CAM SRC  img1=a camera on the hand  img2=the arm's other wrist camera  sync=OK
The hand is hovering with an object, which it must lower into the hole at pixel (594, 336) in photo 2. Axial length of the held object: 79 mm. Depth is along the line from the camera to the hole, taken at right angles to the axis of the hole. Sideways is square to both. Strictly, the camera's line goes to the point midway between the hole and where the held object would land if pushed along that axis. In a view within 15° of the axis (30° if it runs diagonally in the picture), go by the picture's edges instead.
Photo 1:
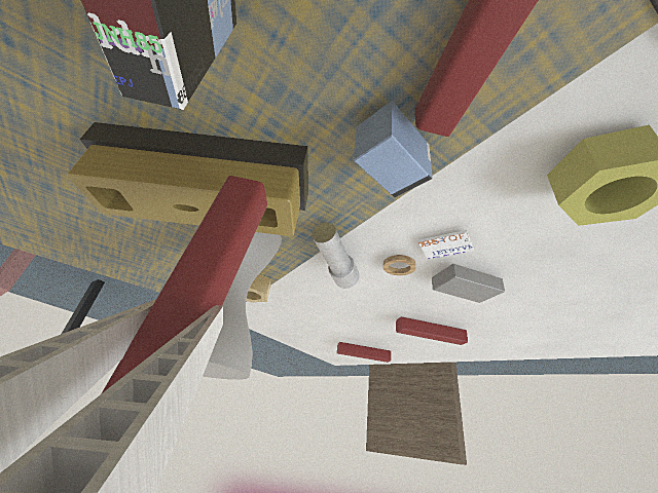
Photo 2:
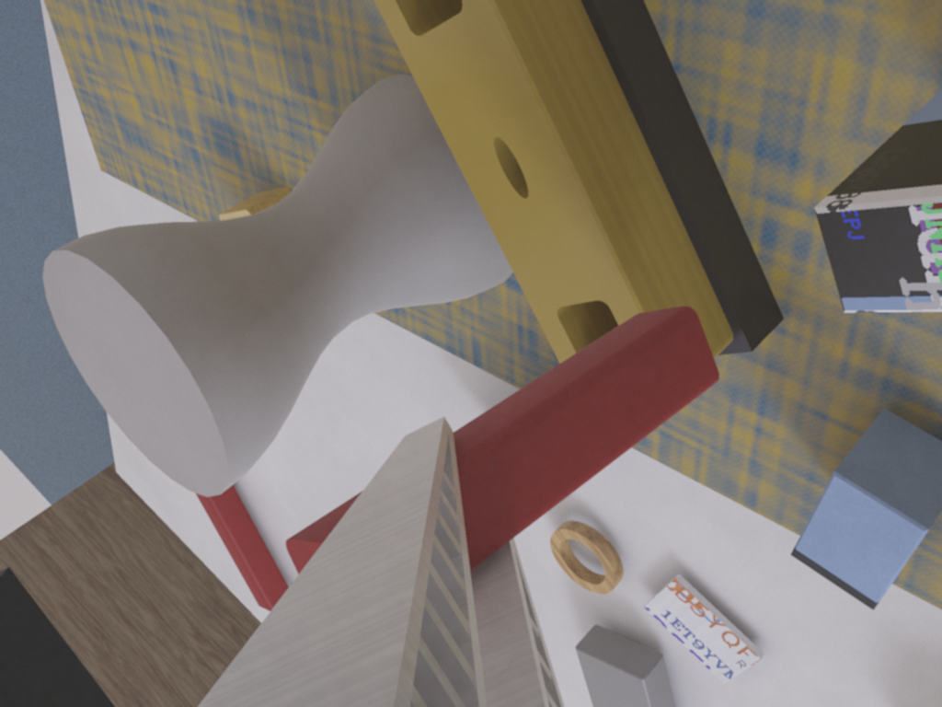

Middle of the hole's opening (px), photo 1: [261, 216]
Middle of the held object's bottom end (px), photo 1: [248, 191]
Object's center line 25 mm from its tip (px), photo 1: [223, 241]
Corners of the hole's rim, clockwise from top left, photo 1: [243, 205], [275, 208], [278, 227], [248, 224]
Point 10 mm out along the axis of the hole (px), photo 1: [256, 233]
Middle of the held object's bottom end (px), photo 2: [675, 348]
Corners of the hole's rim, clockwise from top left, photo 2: [553, 308], [605, 298], [638, 365], [585, 370]
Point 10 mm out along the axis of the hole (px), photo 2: [565, 361]
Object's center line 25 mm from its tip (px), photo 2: [587, 410]
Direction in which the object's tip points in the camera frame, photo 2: [0.70, -0.41, 0.58]
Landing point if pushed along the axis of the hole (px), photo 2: [700, 324]
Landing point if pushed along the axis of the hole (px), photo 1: [253, 176]
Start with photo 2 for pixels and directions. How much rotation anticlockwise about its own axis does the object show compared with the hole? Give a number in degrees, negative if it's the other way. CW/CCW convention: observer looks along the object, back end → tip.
0
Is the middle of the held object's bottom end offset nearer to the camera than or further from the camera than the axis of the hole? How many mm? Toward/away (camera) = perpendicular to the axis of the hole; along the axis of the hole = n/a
Nearer, 25.0 mm
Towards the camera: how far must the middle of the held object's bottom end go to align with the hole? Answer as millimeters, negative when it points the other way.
-25.0
